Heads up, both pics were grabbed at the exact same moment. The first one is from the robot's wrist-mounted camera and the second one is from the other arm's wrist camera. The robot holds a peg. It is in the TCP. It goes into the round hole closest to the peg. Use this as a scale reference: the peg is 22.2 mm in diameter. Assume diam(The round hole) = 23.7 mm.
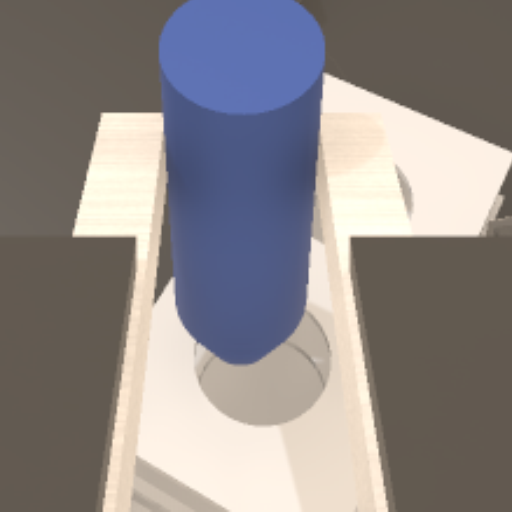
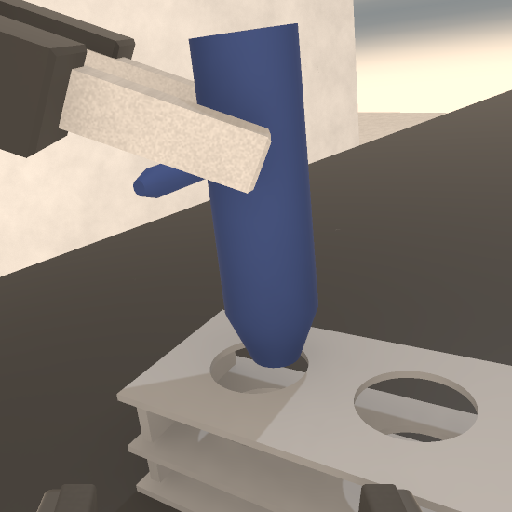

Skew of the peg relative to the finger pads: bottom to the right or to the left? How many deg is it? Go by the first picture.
0°
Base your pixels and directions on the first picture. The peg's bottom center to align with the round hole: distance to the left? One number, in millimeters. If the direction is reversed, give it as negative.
-3.9
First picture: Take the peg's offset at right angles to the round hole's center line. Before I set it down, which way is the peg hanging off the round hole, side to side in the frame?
Left
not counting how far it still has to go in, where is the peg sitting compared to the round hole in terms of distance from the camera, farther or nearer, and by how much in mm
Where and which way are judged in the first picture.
farther, 4.1 mm
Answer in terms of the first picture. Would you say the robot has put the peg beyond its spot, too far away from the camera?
Yes
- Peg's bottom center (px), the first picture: (240, 332)
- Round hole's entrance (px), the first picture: (262, 356)
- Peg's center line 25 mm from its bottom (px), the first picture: (241, 254)
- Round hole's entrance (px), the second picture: (258, 364)
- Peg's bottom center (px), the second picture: (276, 354)
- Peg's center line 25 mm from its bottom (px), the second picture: (266, 260)
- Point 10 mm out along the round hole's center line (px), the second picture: (254, 327)
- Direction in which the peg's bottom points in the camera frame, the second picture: [0.14, 0.93, 0.33]
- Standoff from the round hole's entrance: 0.2 mm
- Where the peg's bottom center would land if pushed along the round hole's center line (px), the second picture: (276, 355)
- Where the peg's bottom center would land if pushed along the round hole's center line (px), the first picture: (240, 333)
